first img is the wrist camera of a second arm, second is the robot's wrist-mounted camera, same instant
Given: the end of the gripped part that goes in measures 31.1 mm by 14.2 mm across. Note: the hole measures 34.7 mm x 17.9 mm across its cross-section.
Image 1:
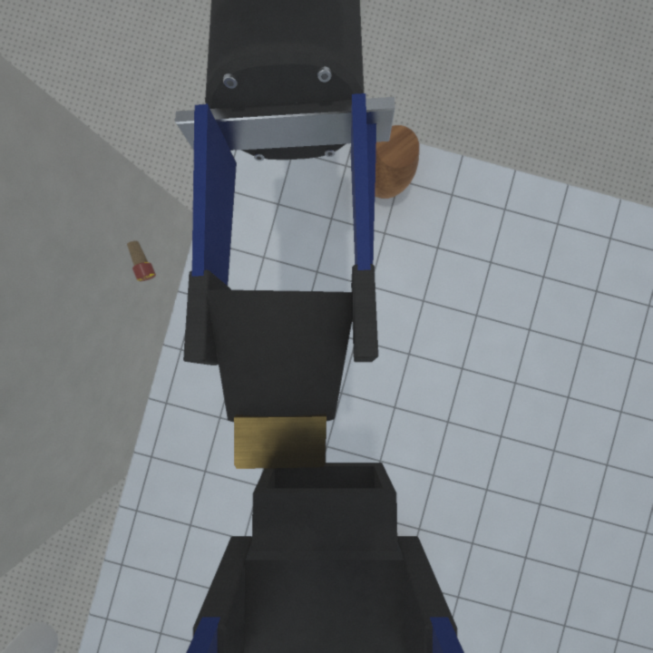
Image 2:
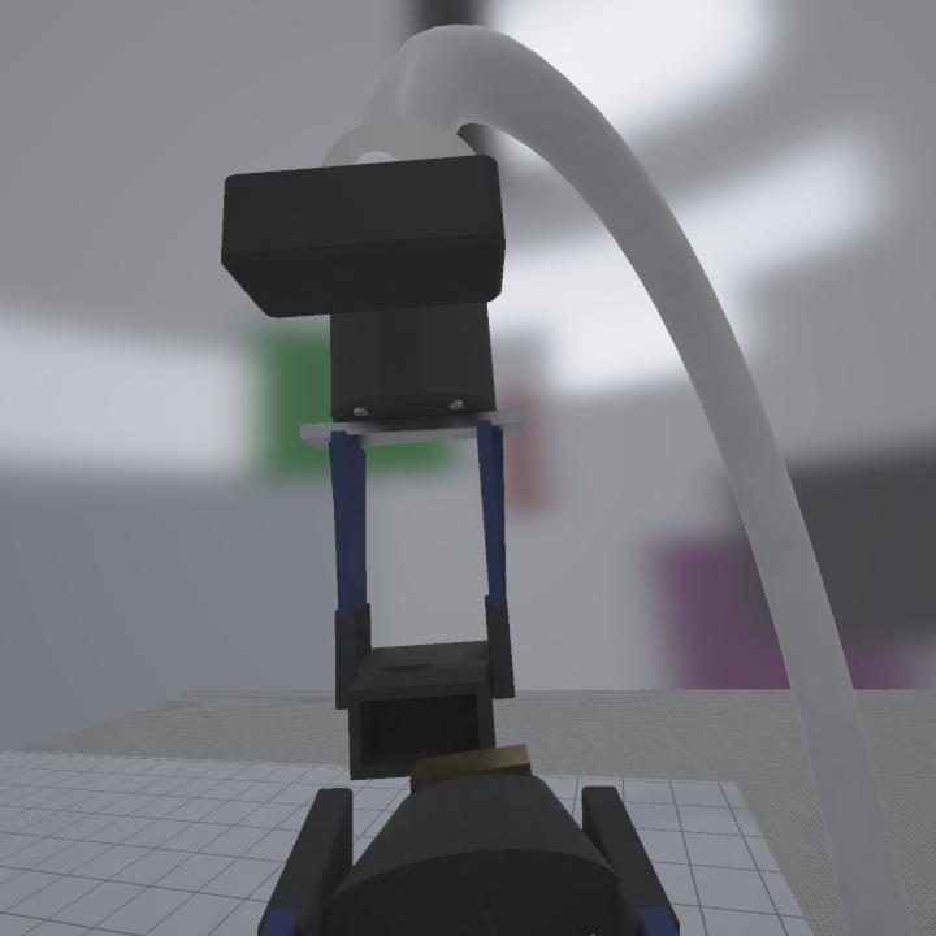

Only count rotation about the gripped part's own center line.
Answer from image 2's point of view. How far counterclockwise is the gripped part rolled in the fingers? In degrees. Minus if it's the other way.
8
